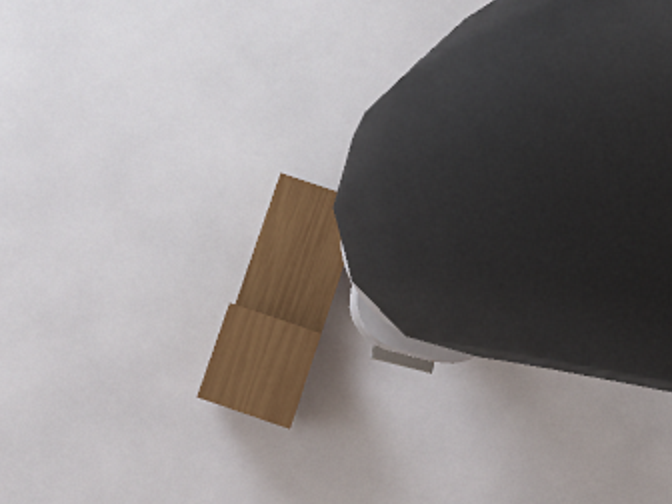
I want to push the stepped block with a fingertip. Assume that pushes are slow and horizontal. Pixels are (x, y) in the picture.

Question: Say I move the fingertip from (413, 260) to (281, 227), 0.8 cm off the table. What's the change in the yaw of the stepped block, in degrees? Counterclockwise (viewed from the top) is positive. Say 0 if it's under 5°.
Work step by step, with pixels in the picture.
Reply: In the picture, it goes mostly left.
The center of mass is at (276, 323).
The push's line passes above the center of mass.
Pushing left, above the center of mass, turns it counterclockwise.
Answer: 36
